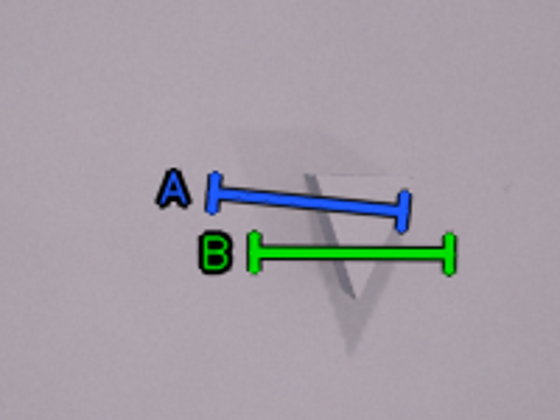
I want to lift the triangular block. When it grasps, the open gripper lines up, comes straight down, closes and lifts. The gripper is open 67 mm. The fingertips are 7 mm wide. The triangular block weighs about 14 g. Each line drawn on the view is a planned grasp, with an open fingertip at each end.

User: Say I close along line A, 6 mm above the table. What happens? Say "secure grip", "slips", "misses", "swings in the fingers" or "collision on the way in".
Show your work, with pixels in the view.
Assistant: Open fingertips: (213, 193) and (403, 211)
Way in: clear.
The fingers overlap it by 16 mm from their tips.
Width at the pads: 29 mm
Once gripped, the pads press on it about 20° from head-on.
Weight: about 14 g
Center of mass: (354, 216), 3 mm horizontally from the middle of where it's gripped
The pads can hold that.
Answer: secure grip
